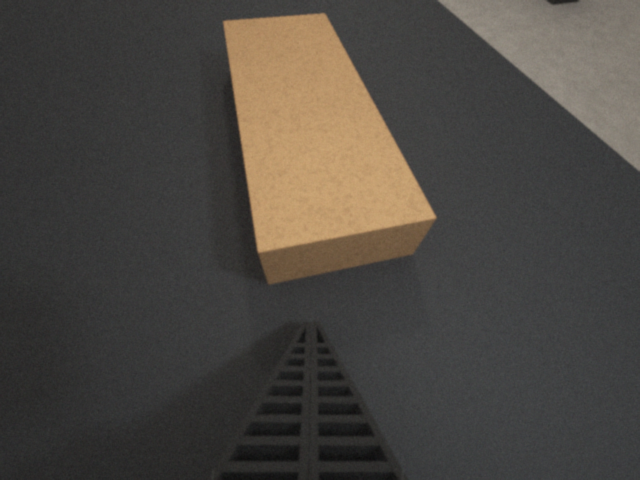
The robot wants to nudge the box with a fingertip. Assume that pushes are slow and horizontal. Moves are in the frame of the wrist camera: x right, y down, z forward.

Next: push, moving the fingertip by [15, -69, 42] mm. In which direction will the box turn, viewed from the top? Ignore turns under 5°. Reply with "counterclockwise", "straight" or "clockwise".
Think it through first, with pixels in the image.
The push goes from [311, 334] to [339, 189].
In the image, it goes mostly up.
The center of mass is at [303, 119]. Projected to the push's height, it's at [303, 133].
The push's line passes right of the center of mass.
Pushing up, right of the center of mass, turns it counterclockwise.
Answer: counterclockwise

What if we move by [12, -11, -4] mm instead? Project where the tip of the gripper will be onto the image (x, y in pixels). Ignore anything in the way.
[339, 310]

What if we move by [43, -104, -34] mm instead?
[449, 31]
